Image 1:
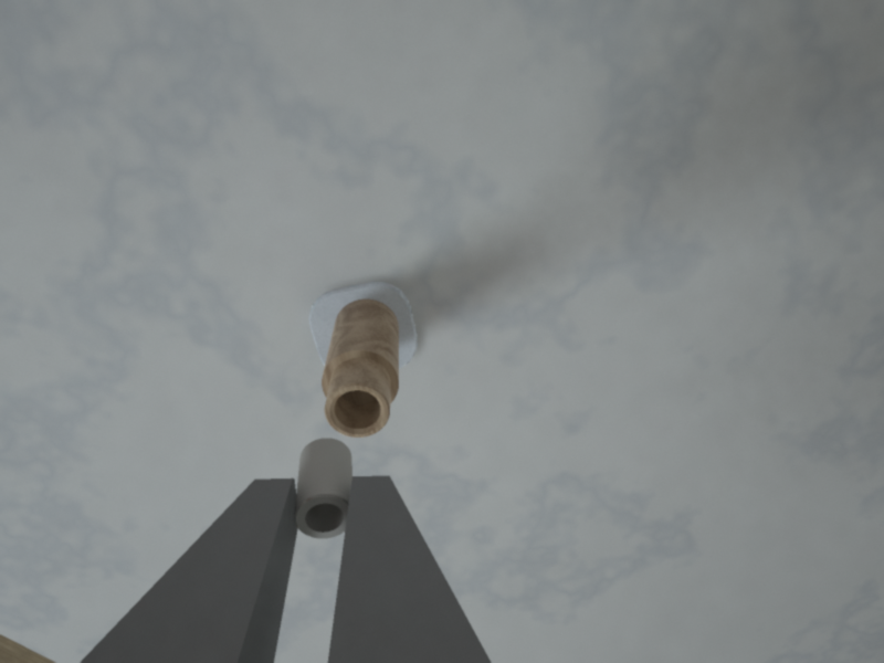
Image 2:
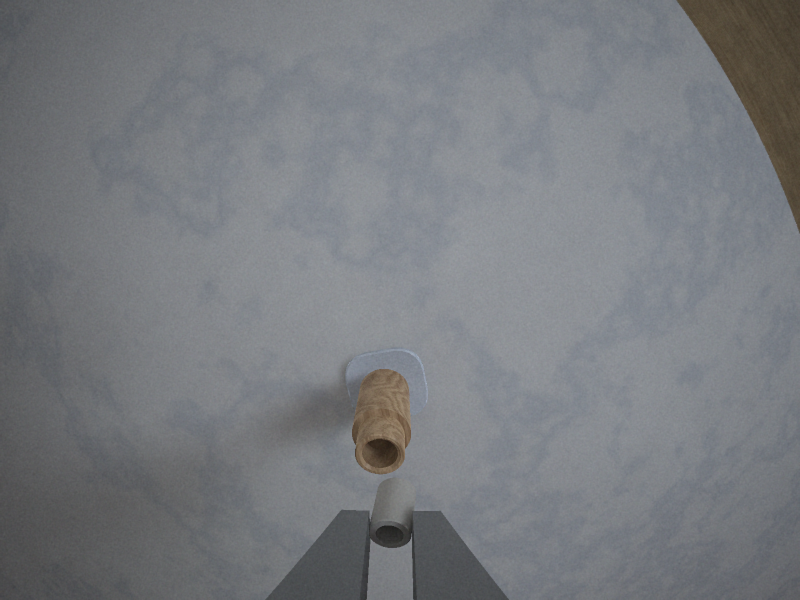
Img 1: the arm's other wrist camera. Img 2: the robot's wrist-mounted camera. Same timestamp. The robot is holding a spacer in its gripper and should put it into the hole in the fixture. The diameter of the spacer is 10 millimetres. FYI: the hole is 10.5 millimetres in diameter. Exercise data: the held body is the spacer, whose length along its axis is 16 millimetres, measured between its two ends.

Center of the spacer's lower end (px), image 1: [325, 459]
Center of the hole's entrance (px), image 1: [357, 412]
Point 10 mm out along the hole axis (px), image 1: [354, 440]
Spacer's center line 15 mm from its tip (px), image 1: [324, 514]
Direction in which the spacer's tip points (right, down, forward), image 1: [-0.15, -0.42, 0.90]
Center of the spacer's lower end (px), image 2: [396, 492]
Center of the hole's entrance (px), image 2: [379, 455]
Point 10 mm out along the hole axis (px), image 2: [378, 476]
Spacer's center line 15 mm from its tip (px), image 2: [389, 532]
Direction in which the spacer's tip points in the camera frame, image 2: [0.10, -0.26, 0.96]
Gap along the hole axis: 16.4 mm
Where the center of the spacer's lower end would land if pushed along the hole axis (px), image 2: [397, 457]
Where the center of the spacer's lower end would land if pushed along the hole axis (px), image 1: [334, 410]

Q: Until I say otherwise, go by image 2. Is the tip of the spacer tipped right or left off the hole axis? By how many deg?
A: Right, 6°

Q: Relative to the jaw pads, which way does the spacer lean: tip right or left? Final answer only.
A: Right

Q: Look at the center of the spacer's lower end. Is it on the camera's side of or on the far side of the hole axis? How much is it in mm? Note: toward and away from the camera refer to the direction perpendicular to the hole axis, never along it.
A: Far side, 0.3 mm
